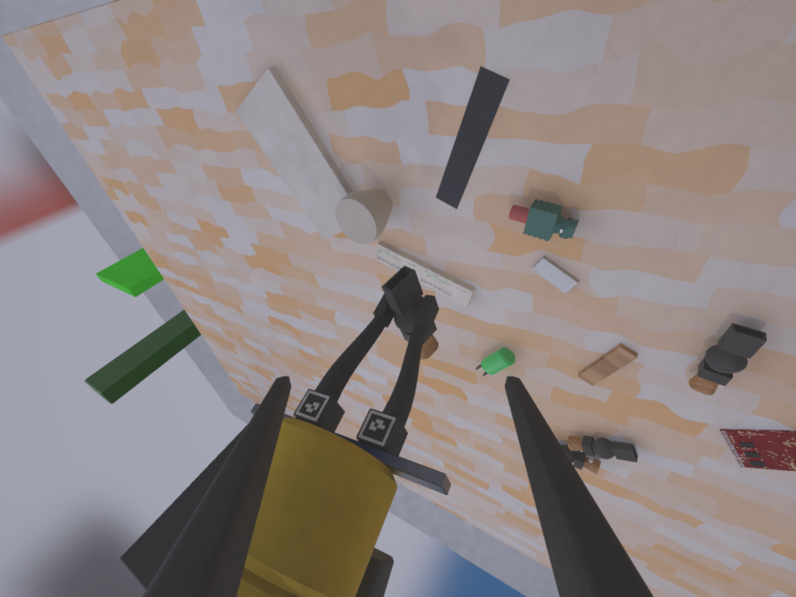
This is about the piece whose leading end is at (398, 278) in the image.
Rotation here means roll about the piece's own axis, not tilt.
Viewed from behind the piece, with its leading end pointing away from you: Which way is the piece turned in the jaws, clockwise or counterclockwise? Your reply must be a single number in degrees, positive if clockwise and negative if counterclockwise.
-20
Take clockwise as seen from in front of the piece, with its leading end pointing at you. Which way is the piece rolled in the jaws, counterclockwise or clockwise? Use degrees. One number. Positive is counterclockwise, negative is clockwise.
-20
